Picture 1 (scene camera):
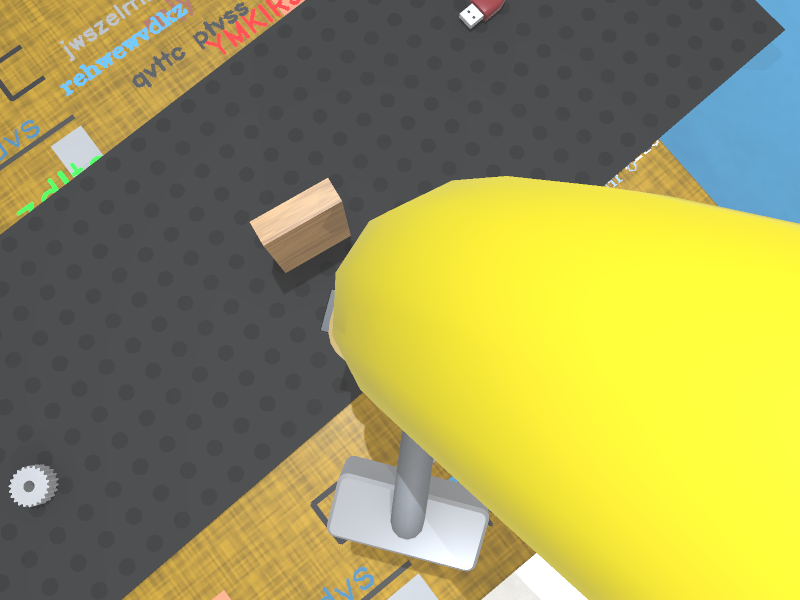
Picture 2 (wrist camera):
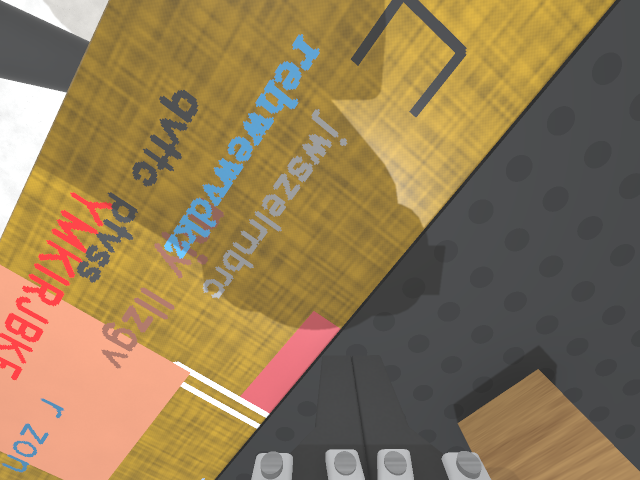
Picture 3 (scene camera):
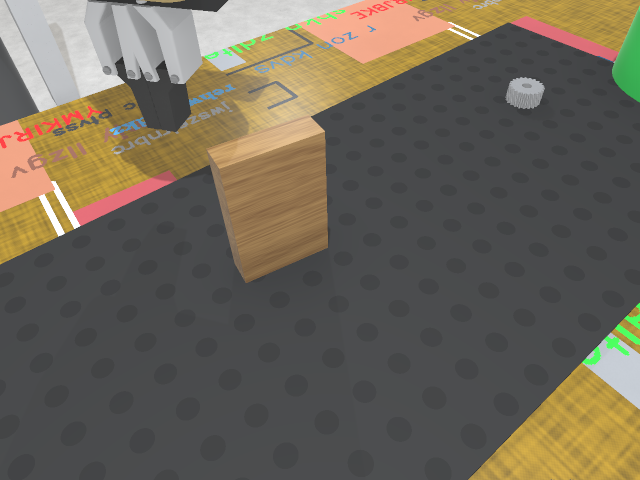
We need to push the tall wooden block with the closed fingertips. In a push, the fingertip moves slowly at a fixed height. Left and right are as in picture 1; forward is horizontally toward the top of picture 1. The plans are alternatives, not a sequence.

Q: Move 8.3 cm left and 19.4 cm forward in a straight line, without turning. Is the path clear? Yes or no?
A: No

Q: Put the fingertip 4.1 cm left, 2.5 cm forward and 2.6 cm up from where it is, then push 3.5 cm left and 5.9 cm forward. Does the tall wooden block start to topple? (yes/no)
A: yes

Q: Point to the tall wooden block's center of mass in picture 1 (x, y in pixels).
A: [305, 229]
